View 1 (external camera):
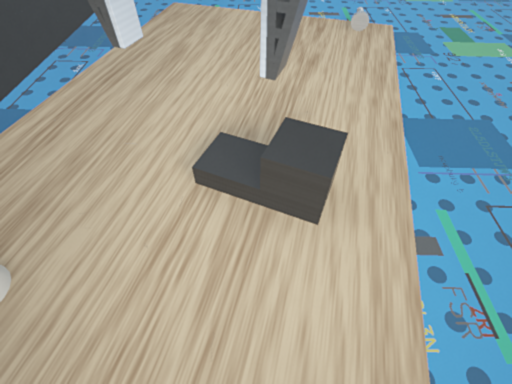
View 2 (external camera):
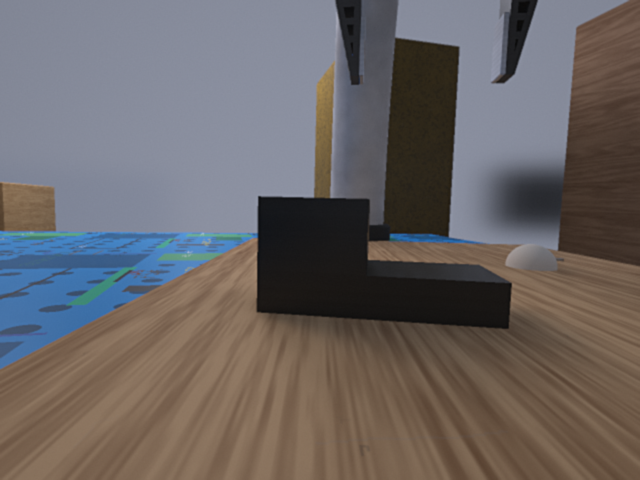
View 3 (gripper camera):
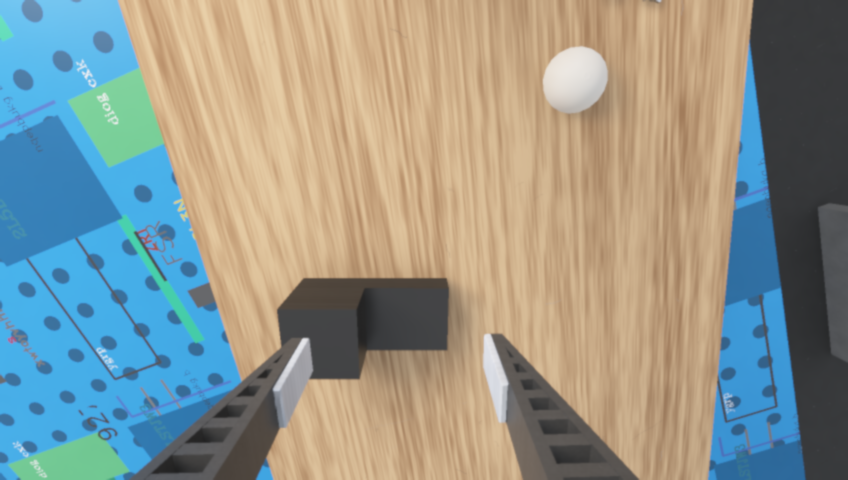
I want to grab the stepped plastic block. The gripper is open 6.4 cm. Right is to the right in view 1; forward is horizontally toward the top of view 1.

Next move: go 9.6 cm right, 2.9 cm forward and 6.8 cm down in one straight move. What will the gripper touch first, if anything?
The stepped plastic block
